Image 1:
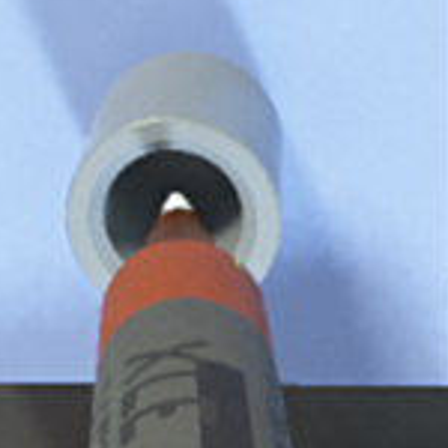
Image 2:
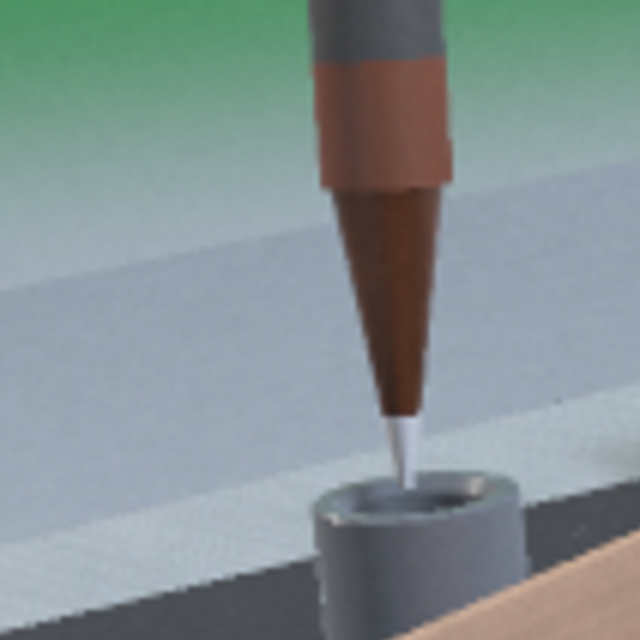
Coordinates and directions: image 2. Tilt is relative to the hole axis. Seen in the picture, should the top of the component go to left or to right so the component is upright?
left
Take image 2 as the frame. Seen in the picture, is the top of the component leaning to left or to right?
right
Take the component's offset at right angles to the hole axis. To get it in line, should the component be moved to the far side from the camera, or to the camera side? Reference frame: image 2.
To the camera side, 2.7 mm.
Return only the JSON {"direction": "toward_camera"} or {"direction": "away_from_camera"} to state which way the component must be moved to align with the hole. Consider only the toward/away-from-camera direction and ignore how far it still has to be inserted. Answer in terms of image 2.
{"direction": "toward_camera"}
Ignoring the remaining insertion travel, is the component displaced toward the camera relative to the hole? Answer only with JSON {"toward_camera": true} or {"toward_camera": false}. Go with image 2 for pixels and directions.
{"toward_camera": false}
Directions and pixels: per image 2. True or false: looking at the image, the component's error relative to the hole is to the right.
False
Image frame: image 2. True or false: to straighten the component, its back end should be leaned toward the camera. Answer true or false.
true
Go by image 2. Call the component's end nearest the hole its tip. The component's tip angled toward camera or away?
toward
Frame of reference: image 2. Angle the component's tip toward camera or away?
away
